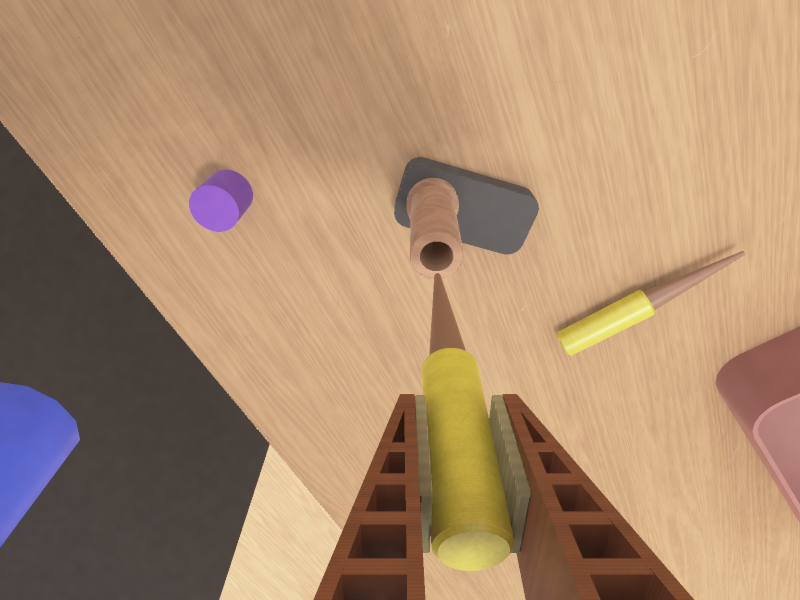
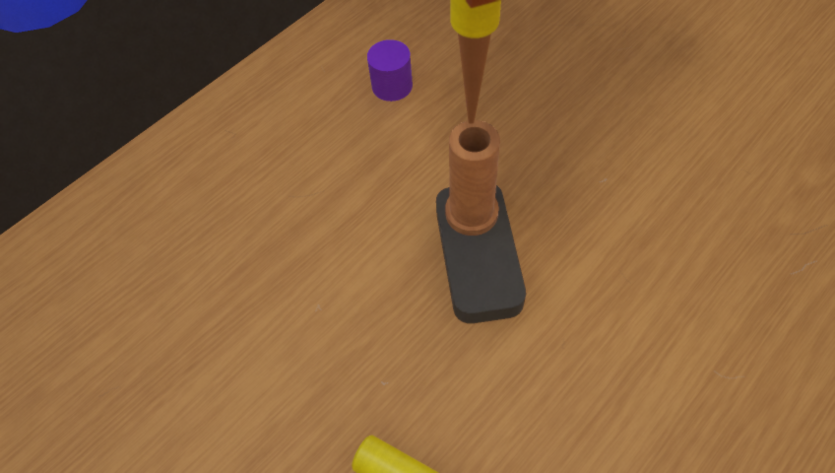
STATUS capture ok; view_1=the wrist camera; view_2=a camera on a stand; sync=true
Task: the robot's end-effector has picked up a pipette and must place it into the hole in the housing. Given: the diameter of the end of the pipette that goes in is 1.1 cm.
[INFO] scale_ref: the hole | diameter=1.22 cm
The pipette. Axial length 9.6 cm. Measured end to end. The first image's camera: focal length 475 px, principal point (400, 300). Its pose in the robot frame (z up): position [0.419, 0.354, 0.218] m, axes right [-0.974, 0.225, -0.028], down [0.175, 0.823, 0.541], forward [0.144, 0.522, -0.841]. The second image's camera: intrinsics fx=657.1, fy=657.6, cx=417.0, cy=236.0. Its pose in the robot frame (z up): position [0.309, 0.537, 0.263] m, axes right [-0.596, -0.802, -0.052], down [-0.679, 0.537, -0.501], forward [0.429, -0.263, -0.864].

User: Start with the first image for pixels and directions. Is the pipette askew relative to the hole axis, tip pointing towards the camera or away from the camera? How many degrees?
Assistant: 1 degree towards

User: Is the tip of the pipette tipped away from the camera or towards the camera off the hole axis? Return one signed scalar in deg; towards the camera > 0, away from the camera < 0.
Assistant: 1

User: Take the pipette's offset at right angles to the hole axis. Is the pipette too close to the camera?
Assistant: No.

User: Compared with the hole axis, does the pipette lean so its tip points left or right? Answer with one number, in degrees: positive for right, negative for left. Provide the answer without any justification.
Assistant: -2

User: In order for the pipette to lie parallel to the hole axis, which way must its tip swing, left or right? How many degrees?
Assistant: 2 degrees right
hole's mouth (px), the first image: (436, 256)
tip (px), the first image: (437, 275)
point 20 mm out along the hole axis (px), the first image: (438, 284)
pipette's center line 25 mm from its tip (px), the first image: (442, 317)
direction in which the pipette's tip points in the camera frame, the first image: [0.00, -0.55, 0.84]
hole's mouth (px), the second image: (474, 139)
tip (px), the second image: (471, 121)
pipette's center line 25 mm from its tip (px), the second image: (472, 73)
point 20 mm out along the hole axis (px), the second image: (475, 103)
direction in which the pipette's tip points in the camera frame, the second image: [0.05, 0.48, 0.88]
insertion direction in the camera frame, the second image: [0.05, 0.50, 0.86]
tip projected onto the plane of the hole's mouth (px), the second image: (470, 140)
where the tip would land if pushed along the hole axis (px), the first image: (436, 260)
